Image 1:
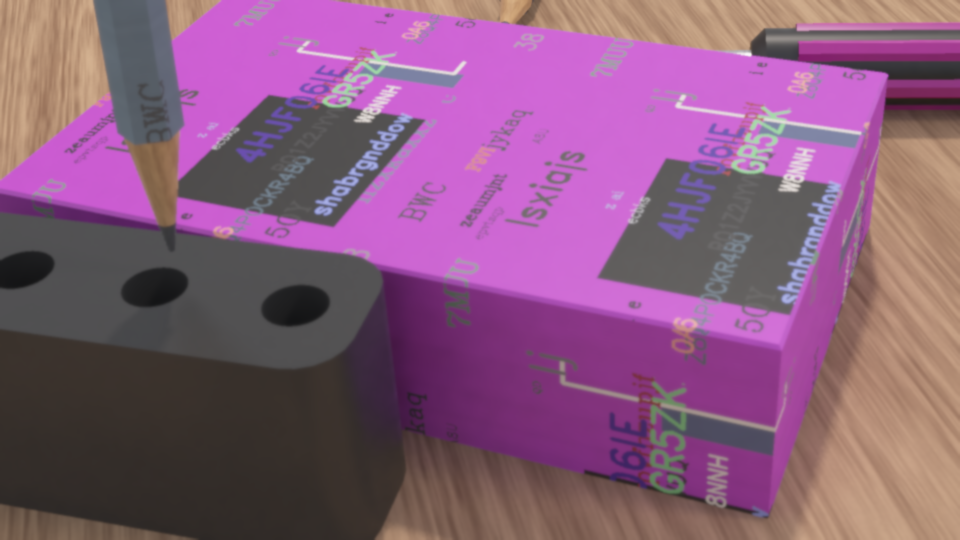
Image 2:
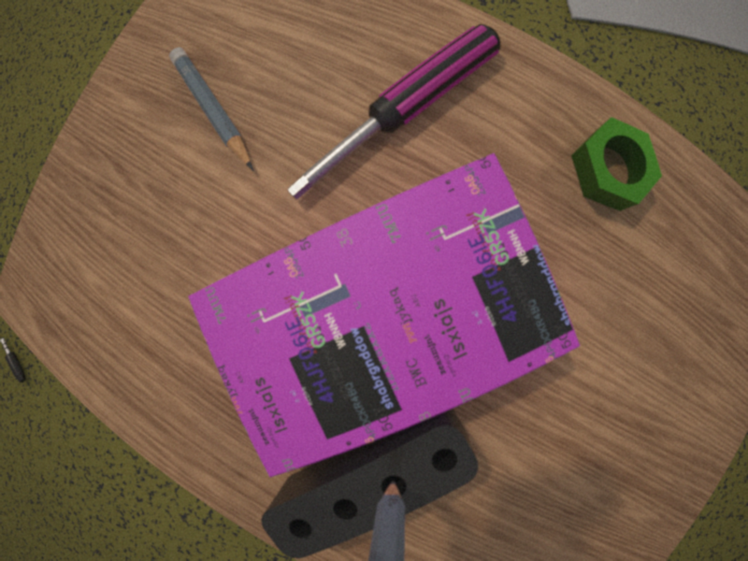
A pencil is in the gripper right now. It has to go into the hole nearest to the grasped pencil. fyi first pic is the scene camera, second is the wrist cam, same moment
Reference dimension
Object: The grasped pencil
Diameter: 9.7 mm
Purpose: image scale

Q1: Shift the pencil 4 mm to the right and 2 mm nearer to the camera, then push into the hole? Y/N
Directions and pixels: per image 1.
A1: No. That move goes the wrong way. Swing the pencil's back end 2.7° to the left, pivoting on its leading end. Move the pencil 4 mm to the left and 2 mm nearer to the camera. Then slide it straight in.

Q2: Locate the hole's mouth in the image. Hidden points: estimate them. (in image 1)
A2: (154, 287)

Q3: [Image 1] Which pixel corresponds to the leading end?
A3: (171, 250)

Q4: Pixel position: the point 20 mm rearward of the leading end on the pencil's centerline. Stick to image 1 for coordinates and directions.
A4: (152, 135)

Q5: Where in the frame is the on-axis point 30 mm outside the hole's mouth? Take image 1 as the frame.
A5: (113, 117)

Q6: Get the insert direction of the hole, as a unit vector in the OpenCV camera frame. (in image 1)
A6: [0.06, 0.81, 0.59]

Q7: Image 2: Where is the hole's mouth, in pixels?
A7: (393, 486)

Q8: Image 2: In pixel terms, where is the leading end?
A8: (393, 482)

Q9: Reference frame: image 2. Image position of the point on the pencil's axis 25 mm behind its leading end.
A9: (390, 509)

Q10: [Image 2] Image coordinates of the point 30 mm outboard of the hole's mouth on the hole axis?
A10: (390, 523)

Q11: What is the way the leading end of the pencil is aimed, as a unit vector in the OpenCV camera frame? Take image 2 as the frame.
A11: [0.07, 0.08, 0.99]

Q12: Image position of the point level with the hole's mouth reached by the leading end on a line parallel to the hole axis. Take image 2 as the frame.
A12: (393, 477)

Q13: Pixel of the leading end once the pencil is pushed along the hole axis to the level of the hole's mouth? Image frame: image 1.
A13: (177, 274)
